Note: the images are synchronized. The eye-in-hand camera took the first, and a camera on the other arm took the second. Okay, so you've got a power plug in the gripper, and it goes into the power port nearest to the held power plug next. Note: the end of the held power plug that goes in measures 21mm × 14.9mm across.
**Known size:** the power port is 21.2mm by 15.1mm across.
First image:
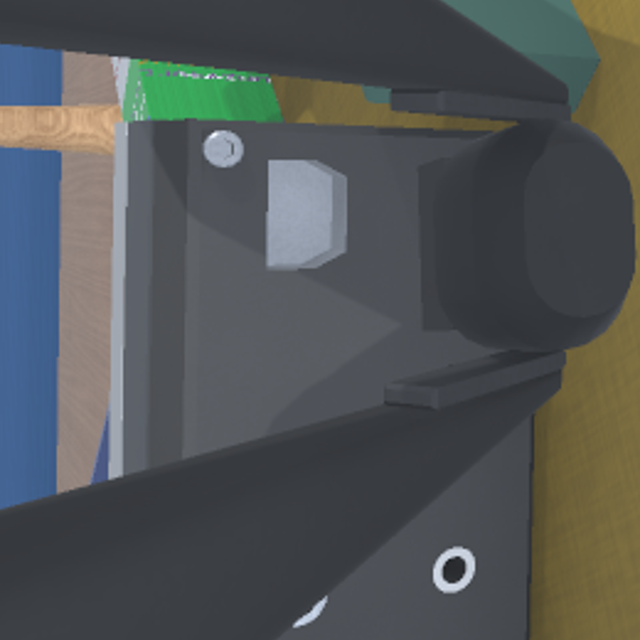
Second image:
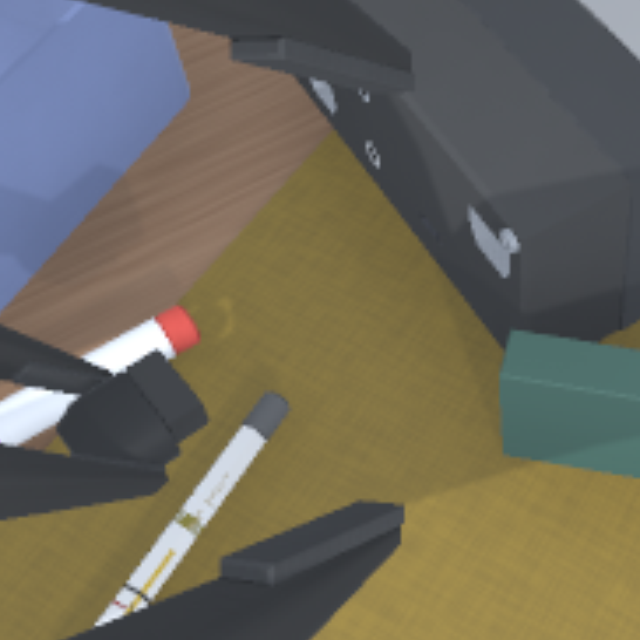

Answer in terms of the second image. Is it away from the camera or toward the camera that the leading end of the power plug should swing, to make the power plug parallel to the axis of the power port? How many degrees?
toward, 5 deg
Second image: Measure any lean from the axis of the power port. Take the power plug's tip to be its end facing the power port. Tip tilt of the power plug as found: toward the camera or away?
As found, the tip is tilted 5° away from the camera.
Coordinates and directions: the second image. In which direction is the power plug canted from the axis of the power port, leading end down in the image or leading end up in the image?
up
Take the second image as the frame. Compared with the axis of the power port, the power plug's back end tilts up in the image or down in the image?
down
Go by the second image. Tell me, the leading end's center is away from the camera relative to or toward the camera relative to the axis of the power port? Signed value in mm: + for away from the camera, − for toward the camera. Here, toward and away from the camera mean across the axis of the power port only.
-3.8
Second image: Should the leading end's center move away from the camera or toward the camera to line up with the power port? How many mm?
away, 3.8 mm
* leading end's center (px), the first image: [474, 247]
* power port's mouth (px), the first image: [308, 214]
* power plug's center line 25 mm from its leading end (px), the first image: [561, 232]
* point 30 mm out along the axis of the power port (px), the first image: [358, 222]
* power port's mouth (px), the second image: [489, 245]
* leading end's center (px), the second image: [186, 390]
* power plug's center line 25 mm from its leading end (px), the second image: [95, 448]
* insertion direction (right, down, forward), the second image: [0.82, -0.44, 0.37]
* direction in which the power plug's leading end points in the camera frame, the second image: [0.74, -0.51, 0.44]
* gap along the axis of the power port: 90.2 mm
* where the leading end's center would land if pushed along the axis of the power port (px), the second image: [488, 234]
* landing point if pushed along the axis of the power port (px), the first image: [283, 215]
